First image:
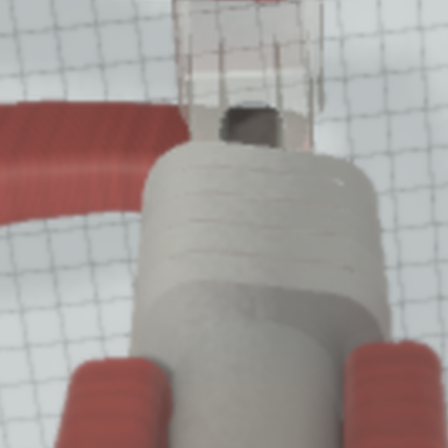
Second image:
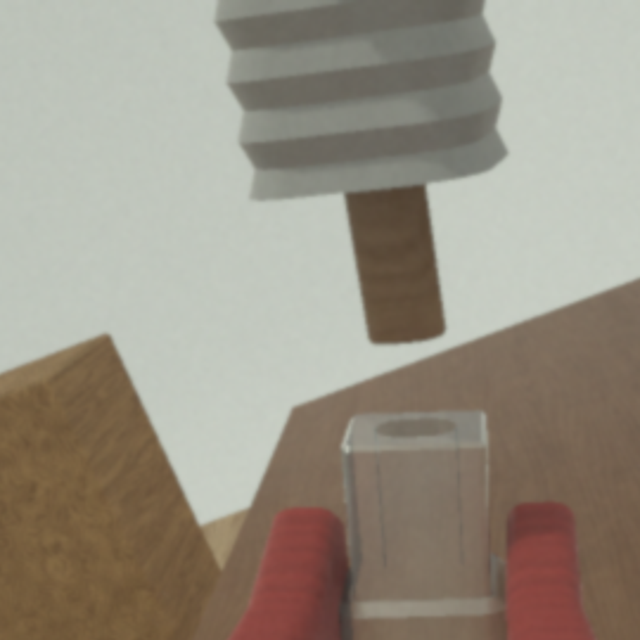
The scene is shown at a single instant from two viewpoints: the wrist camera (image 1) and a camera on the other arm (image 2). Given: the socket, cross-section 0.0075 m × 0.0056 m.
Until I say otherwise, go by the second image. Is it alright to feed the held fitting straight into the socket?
No. Tilt the held fitting's back end 5° right, pivoting on its tip. Turn it 10° counterclockwise, as seen from its back end. Then guide it straight in.
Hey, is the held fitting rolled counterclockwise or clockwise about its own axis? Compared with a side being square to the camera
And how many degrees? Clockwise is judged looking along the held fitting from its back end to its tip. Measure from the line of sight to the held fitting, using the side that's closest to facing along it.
15° clockwise
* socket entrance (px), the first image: (252,139)
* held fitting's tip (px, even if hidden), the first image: (252,187)
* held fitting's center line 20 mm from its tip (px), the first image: (253,306)
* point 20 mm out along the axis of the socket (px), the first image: (256,268)
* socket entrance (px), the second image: (415,427)
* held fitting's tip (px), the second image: (407,337)
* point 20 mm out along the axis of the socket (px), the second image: (402,197)
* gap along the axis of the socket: 8 mm
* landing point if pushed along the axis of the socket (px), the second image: (413,428)
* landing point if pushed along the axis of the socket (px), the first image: (251,137)
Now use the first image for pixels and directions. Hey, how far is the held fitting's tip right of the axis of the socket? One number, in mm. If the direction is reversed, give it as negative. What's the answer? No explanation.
0
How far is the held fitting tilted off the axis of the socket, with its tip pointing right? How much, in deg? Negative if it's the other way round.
1
